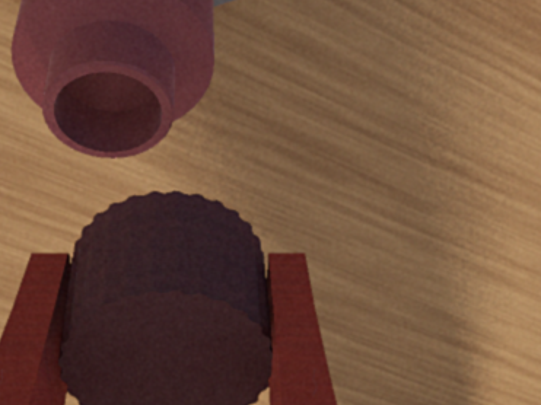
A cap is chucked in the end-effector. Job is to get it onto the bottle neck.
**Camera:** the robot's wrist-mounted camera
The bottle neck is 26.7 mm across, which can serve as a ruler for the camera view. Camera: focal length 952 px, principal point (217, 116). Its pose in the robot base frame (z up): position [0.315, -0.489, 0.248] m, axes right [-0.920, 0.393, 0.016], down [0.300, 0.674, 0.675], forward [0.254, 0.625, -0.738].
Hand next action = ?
Tilt the cap's rear end 7° away from the viewer, pivoting on its leading end. Shift the cap 12.7 mm to the left and 5.4 mm away from the viewer. Then push it straight on.

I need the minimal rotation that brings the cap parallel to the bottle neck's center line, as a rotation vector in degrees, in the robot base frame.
[-6, 4, 0]

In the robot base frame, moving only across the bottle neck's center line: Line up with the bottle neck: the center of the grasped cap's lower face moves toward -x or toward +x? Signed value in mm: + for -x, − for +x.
-13.8

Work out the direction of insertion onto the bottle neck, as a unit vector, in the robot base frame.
[0.00, 0.00, -1.00]

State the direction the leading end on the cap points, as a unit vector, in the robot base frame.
[0.06, 0.11, -0.99]
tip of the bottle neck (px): (108, 113)
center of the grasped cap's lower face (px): (168, 264)
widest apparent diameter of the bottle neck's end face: 127 px
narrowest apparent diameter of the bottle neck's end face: 93 px
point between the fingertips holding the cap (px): (170, 283)
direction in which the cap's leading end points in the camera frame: [-0.03, -0.58, 0.82]
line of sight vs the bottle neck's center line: 43°
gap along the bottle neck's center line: 42.0 mm
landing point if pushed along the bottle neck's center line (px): (173, 97)
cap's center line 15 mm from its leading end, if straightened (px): (166, 340)
